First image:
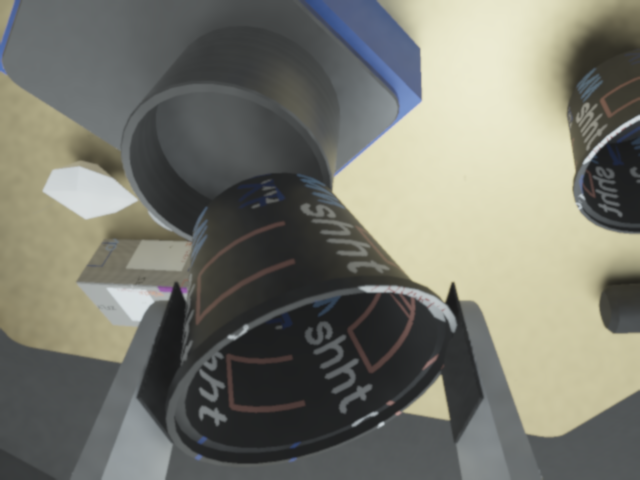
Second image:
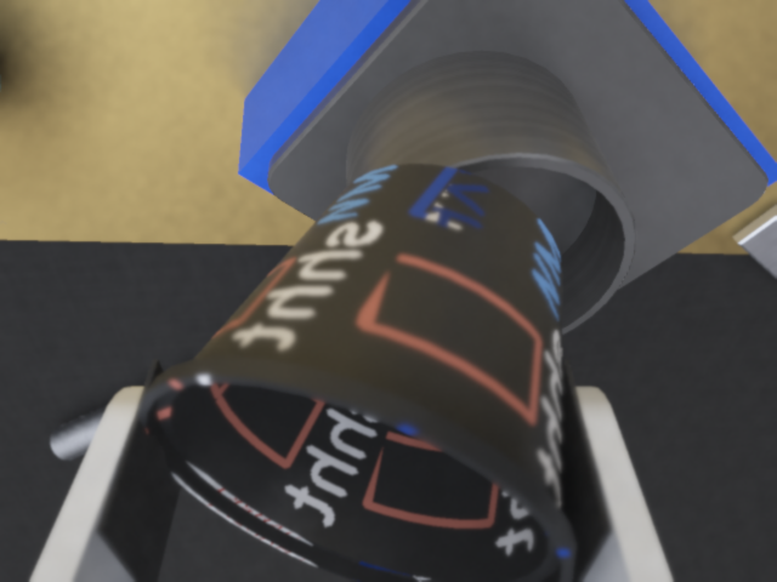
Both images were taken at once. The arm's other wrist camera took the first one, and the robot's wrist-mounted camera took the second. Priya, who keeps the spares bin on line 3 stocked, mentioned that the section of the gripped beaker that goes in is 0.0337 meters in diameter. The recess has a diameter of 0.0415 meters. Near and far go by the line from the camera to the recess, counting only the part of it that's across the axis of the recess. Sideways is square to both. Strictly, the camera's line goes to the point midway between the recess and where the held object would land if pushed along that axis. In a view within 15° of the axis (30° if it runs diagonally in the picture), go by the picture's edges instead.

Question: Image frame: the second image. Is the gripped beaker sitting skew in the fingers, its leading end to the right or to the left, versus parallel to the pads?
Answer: right
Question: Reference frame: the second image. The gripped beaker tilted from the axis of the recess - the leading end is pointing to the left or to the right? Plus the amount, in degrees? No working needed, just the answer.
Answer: right, 22 degrees
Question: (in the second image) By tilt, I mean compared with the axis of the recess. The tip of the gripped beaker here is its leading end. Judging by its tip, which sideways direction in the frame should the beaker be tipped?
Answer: Left
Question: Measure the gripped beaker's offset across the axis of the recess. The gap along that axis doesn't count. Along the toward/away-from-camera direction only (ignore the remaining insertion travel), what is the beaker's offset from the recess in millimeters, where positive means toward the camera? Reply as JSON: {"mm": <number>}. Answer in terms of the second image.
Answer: {"mm": 11.7}
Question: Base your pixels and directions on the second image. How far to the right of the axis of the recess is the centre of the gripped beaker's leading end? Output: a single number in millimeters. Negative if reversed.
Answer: -7.3
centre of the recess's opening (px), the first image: (228, 183)
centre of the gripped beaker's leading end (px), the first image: (272, 238)
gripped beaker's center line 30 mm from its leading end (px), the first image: (311, 351)
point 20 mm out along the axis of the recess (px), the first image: (201, 249)
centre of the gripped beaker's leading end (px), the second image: (439, 262)
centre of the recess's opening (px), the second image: (492, 274)
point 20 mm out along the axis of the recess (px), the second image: (518, 377)
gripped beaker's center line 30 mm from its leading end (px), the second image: (366, 449)
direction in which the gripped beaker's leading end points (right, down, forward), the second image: [0.32, -0.72, 0.62]
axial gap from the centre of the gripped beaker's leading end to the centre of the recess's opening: 6.6 mm
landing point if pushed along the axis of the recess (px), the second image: (434, 231)
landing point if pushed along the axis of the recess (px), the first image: (277, 218)
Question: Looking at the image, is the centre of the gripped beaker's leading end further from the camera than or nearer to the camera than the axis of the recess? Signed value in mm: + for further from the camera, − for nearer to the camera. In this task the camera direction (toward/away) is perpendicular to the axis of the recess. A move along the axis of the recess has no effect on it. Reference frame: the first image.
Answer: +5.5
